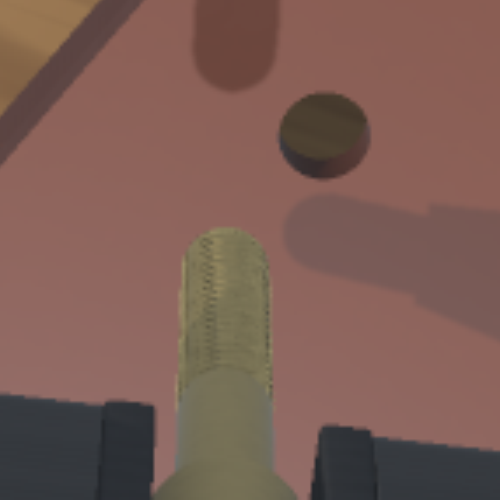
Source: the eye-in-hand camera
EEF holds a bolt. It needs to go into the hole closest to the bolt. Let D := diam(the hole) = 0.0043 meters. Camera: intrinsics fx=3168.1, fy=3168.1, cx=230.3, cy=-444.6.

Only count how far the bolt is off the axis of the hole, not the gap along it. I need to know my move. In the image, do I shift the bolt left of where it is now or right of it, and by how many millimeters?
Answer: Right of it, 5 mm
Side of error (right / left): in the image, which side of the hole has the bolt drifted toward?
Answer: Left
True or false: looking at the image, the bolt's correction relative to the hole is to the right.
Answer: True
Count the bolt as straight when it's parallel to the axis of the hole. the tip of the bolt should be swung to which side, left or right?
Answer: left
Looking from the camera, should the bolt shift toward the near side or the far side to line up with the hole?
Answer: Near side
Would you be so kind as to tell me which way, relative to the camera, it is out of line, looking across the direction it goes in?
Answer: Away from the camera
